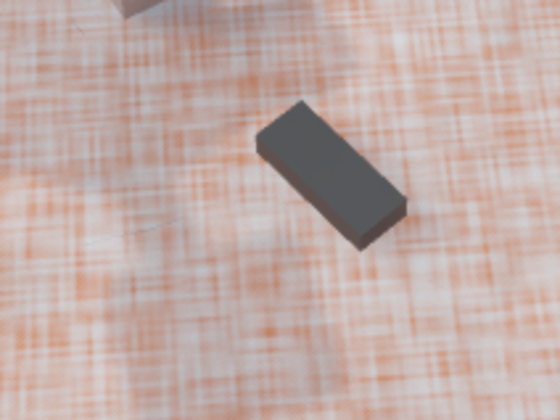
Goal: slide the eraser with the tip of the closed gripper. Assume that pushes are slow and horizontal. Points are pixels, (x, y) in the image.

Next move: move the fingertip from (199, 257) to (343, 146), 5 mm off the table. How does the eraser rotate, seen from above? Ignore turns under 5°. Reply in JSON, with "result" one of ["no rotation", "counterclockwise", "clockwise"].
{"result": "clockwise"}
